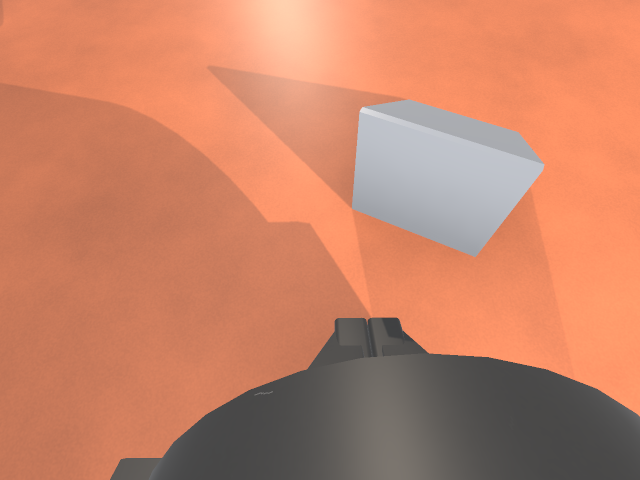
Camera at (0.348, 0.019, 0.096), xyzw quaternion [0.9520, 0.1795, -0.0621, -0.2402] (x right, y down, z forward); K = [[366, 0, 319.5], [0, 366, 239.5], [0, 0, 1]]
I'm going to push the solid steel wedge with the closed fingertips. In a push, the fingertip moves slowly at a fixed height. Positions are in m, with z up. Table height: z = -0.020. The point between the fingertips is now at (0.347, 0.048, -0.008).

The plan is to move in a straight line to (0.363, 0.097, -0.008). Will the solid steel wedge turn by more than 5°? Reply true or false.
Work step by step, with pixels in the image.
The push goes from (366, 329) to (459, 211).
In the image, it goes mostly up.
The center of mass is at (440, 160). Projected to the push's height, it's at (437, 167).
The push's line passes right of the center of mass.
Pushing up, right of the center of mass, turns it counterclockwise.
Answer: true

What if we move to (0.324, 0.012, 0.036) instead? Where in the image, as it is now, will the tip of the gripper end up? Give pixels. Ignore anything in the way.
(166, 420)

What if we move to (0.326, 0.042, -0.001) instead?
(286, 315)

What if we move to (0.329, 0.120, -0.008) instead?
(381, 137)

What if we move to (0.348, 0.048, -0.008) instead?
(370, 331)

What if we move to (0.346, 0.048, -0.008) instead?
(362, 328)
